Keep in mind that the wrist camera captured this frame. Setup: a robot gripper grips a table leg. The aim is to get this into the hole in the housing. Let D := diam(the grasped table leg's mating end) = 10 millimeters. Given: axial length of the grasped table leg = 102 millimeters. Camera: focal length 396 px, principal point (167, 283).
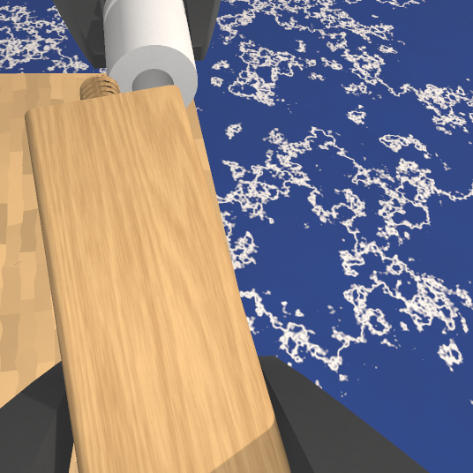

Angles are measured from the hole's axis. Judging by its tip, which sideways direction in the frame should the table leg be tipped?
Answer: Right
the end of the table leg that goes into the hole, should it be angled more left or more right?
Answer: right
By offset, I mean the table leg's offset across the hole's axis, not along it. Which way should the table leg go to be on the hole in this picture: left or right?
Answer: right
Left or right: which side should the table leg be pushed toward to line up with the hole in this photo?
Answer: right
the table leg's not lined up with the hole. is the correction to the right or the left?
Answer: to the right
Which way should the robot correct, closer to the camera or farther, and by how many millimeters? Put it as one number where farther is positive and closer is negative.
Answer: +1.0 mm
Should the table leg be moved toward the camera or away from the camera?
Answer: away from the camera
